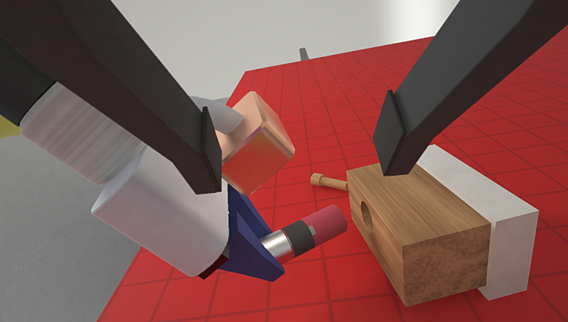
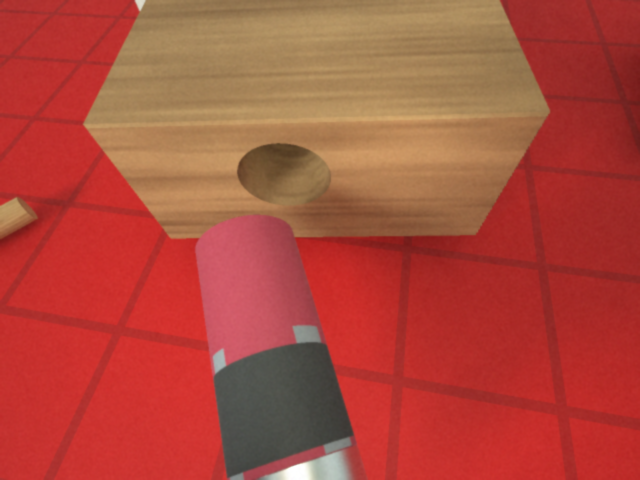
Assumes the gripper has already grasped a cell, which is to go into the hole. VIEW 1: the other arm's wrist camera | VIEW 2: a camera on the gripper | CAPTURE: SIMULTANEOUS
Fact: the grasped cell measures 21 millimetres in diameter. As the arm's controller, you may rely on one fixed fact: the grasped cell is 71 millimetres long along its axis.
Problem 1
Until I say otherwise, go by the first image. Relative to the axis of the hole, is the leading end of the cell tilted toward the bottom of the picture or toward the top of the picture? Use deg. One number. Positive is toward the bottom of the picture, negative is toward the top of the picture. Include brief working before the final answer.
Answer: Leading end at (338, 218)
50 mm back along its center line: (275, 249)
If it were straight, that would be at (269, 235)
The difference has a component of 14.7 px toward the bottom of the picture
At about 1.52 px/mm, that's 14.7 / 1.52 = 9.7 mm
Its tail end leans asin(9.7 / 50) = 11° that way, so its leading end points toward the top of the picture
Answer: -11
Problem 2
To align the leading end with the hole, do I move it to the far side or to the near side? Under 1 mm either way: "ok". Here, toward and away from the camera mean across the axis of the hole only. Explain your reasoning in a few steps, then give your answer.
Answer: The first image: leading end at (338, 218), hole at (366, 217)
The second image: leading end at (245, 242), hole at (284, 177)
Let g be the gap along the axis, d the offset away from the first image's camera, and s the offset downward in the first image
s ≈ -3.9 mm
In the first image it looks 18.7 mm out along the axis: 0.97 g + 0.25 d = 18.7
In the second image it looks -7.1 mm across the axis (right is positive): -0.68 d + 0.73 s = -7.1
Solving: g = 17.7 mm, d = 6.3 mm
Answer: Near side
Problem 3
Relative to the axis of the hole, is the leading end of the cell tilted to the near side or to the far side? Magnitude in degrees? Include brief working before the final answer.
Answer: If it were straight, the cell would be seen about 80° from end-on
It's seen about 67° from end-on
Its tail end leans 80 - 67 = 13° to the near side, so its leading end points to the far side
Answer: 13° to the far side
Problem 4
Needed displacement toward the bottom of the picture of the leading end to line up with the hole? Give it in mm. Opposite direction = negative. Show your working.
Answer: Leading end at (338, 218), hole at (366, 217)
Gap along the axis ≈ 17.7 mm
Pushed straight in, it lands at (363, 212)
Its miss has a component of 5.7 px toward the top of the picture
Scale that way ≈ 1.47 px/mm
Offset = 5.7 / 1.47 = 3.9 mm
Answer: 3.9
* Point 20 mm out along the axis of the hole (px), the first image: (338, 223)
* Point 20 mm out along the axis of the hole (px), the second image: (278, 250)
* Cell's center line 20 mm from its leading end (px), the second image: (265, 330)
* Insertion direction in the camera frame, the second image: [0.02, -0.86, 0.51]
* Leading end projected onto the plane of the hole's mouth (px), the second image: (254, 179)
